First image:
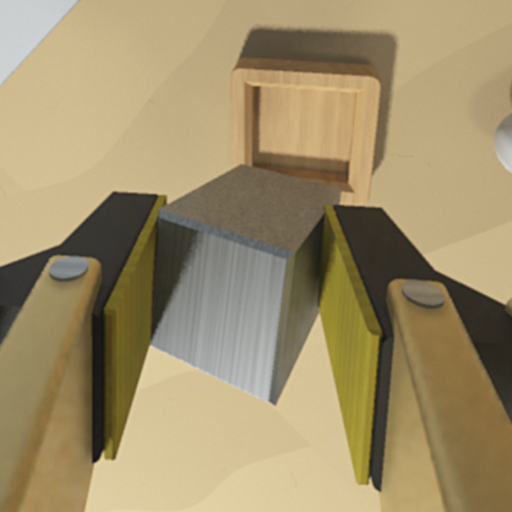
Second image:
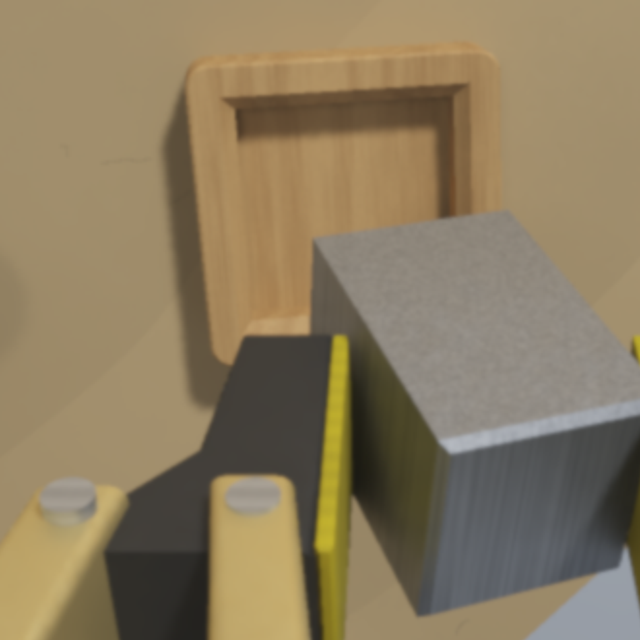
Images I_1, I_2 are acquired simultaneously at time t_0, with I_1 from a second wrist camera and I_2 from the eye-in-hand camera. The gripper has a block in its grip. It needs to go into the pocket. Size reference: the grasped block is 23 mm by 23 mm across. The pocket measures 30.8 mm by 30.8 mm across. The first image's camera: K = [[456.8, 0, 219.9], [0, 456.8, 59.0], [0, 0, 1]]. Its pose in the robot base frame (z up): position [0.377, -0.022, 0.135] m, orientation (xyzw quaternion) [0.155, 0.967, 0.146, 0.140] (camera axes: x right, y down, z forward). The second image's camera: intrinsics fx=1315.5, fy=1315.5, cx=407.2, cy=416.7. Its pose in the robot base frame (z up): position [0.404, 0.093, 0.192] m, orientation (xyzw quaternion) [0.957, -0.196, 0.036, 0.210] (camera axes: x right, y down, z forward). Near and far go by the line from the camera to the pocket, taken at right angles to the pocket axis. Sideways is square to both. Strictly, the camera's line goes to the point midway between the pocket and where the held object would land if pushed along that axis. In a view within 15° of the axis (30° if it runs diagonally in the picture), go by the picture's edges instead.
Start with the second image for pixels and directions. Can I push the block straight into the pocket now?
Not yet. Tilt the block's tail end 6 deg left and 21 deg to the near side, pivoting on its tip. Then slide it straight in.
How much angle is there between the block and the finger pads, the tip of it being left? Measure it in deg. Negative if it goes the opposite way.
22
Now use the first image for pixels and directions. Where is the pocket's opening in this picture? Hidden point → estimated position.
(300, 138)
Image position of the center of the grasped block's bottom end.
(284, 225)
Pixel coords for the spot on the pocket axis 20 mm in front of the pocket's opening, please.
(295, 174)
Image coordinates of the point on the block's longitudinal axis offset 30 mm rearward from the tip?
(227, 286)
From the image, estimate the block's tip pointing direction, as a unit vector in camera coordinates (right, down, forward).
[0.43, -0.01, 0.90]
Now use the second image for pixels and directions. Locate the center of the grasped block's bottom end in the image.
(402, 305)
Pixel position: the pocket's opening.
(352, 213)
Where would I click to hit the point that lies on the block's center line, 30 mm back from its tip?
(514, 474)
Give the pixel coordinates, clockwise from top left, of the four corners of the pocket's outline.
(234, 111), (456, 98), (460, 307), (252, 324)
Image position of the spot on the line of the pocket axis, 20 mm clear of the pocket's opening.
(369, 252)
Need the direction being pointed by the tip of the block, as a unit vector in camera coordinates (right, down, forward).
[-0.37, -0.61, 0.70]
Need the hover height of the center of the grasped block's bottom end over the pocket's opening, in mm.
41.1 mm
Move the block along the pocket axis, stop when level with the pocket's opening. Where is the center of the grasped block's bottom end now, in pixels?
(359, 216)
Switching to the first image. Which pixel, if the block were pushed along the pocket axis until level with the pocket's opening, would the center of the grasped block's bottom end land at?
(297, 136)
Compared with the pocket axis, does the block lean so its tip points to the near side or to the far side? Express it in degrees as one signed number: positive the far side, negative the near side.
17
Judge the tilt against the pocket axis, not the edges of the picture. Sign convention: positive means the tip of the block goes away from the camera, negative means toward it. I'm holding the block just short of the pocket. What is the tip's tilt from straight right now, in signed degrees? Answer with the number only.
17
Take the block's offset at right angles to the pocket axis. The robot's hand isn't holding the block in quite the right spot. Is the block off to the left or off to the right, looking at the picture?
It's off to the left.
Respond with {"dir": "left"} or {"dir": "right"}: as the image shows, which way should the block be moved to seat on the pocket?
{"dir": "right"}
